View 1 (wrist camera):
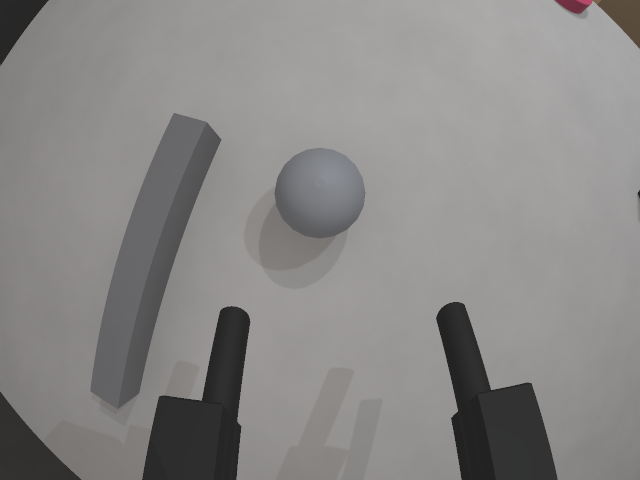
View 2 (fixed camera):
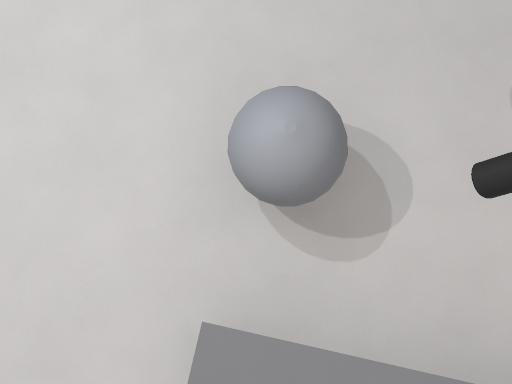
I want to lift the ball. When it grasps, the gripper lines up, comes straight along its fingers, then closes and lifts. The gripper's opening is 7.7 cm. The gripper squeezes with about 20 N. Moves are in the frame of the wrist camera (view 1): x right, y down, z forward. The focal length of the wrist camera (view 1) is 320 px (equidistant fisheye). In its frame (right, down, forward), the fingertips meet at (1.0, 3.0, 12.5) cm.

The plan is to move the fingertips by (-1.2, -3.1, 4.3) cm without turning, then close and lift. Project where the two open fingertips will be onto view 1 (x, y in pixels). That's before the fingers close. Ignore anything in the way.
(243, 239) and (388, 238)

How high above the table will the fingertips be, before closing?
2.7 cm

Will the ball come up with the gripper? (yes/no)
no
